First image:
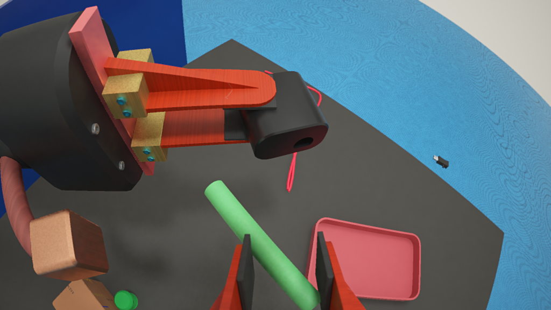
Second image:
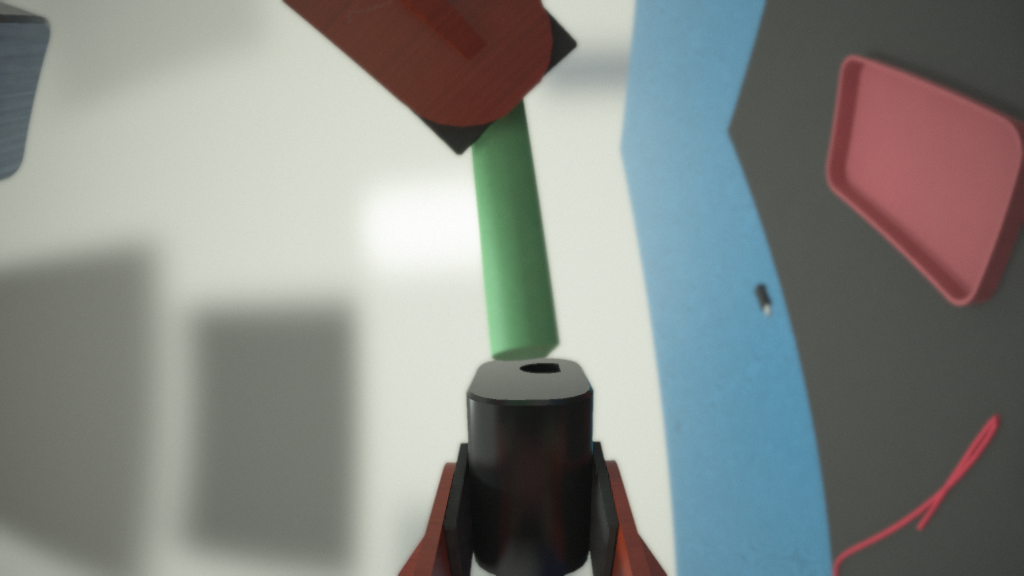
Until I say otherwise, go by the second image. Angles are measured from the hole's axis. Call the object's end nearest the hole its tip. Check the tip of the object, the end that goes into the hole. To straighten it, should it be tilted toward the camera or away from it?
Away from it

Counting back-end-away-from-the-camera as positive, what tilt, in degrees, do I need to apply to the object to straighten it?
-20 degrees

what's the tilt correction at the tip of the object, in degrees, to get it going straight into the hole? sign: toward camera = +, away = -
-20°

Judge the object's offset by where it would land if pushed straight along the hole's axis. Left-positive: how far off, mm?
2 mm

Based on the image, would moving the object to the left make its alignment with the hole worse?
Yes

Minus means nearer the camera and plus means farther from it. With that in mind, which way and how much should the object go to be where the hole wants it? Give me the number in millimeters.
+47 mm

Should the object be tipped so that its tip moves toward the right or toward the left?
Its tip should move toward the left.

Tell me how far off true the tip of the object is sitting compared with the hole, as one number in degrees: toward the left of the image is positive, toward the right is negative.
-6°

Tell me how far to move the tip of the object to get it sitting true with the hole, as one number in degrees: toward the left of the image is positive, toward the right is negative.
6°
